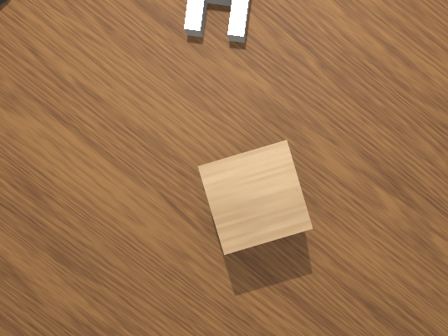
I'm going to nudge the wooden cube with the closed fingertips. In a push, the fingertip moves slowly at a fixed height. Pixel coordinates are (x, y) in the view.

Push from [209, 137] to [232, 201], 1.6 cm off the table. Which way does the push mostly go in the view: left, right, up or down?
down

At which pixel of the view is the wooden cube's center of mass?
[256, 195]

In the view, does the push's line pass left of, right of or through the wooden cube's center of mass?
Left of it

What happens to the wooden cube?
It slides, and turns counterclockwise by about 25° (seen from above).
